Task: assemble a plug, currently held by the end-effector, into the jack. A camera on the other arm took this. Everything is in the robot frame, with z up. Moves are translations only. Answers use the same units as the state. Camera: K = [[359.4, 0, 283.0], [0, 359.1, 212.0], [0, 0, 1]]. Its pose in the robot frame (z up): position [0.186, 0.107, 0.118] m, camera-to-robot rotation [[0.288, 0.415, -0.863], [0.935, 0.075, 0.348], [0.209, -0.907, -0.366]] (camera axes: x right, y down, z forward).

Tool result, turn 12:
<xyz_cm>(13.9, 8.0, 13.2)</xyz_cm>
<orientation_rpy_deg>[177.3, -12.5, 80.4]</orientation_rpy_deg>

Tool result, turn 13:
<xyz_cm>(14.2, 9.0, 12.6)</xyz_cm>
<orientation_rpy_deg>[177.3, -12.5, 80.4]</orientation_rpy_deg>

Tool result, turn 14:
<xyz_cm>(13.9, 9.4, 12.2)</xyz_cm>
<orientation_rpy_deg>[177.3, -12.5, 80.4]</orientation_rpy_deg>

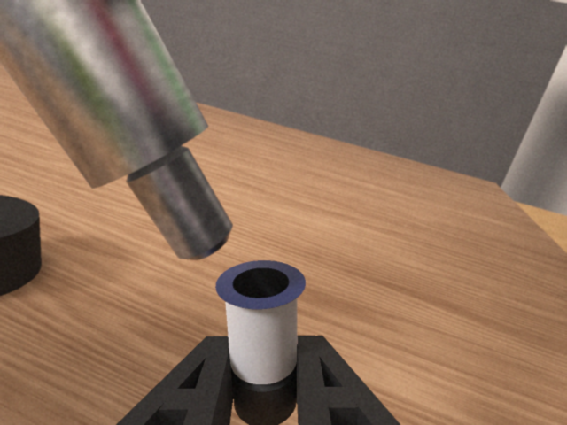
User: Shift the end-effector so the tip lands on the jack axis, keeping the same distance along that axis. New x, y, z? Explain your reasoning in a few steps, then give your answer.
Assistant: Now at (13.9, 9.4, 12.2)
Move by (-0.3, 0.7, 0.1)
x: 13.9 - 0.3 = 13.6
y: 9.4 + 0.7 = 10.1
z: 12.2 + 0.1 = 12.3
Answer: (13.6, 10.1, 12.3)
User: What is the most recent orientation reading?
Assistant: [177.3, -12.5, 80.4]
